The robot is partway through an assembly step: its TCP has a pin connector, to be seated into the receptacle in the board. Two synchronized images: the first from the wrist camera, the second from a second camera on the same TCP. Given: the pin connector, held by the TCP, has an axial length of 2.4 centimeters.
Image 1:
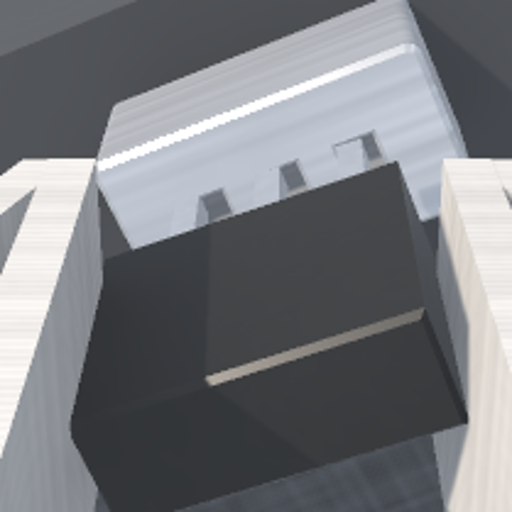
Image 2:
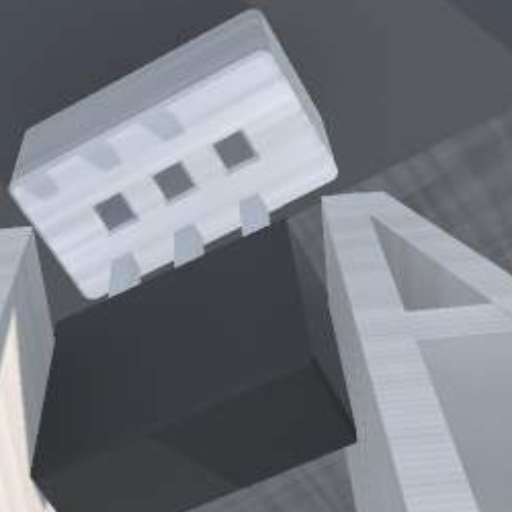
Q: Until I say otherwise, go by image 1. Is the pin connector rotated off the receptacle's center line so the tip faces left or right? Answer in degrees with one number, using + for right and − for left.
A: 0.0

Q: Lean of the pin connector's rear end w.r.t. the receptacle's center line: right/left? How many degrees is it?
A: 0.0°

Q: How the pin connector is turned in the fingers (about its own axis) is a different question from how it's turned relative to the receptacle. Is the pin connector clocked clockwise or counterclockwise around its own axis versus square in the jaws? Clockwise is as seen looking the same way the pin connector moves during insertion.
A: Counterclockwise

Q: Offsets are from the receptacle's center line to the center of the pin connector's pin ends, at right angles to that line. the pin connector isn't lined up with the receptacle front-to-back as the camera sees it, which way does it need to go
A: back, away from the camera

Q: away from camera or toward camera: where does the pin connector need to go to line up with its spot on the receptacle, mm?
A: away from camera, 2.3 mm

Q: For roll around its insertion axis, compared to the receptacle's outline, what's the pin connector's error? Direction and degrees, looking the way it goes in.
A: Clockwise 2.2°

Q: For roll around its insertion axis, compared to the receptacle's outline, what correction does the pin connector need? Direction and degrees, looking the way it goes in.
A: Counterclockwise 2.2°

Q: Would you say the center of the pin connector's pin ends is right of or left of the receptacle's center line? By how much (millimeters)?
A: Left, 0.9 mm

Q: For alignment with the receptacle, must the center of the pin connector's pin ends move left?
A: No
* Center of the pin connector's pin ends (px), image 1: (271,181)
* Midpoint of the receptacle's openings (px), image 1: (286,186)
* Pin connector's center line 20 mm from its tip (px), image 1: (267,376)
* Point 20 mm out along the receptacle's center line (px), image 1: (286,369)
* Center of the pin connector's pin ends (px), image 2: (189,235)
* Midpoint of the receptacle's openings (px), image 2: (173,183)
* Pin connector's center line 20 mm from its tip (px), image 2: (193,415)
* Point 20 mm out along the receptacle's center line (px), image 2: (172,340)
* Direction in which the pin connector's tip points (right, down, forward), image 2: [-0.01, -0.41, 0.91]
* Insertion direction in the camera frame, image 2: [-0.01, -0.41, 0.91]
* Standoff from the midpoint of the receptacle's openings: 4.0 mm
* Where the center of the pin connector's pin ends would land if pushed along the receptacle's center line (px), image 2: (188,209)
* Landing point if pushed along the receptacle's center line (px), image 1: (272,153)

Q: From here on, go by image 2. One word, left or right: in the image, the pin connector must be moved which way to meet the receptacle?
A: left
